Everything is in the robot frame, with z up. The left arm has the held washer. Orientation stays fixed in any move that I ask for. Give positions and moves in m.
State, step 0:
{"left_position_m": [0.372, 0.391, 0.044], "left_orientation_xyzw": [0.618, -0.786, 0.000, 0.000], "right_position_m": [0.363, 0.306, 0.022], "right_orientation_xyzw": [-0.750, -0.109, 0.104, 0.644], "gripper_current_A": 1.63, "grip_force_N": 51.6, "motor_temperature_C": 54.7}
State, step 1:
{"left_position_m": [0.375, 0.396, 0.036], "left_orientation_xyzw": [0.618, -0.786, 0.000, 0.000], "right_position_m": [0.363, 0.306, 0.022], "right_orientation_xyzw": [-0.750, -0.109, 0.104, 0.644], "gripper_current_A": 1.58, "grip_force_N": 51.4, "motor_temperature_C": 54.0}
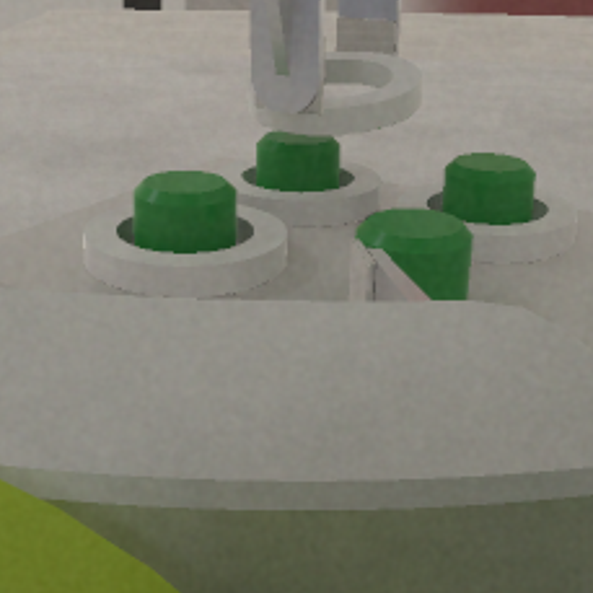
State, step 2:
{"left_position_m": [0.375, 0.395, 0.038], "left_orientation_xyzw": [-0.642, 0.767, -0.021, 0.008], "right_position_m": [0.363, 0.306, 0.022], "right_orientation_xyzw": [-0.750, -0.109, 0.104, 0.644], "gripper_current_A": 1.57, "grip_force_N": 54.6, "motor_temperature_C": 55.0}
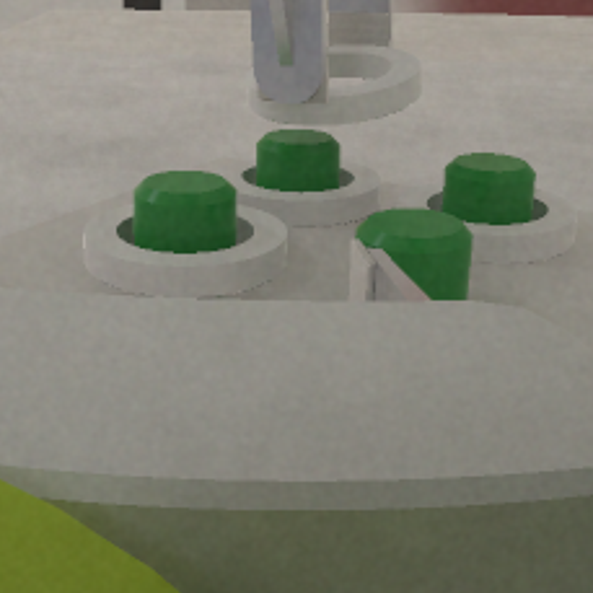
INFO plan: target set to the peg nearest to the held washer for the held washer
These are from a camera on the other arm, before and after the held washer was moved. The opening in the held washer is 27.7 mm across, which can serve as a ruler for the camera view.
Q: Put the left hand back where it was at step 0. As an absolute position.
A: [0.372, 0.391, 0.044]

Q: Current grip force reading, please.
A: 54.6 N

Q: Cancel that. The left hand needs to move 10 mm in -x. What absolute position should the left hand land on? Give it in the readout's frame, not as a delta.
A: [0.365, 0.395, 0.038]
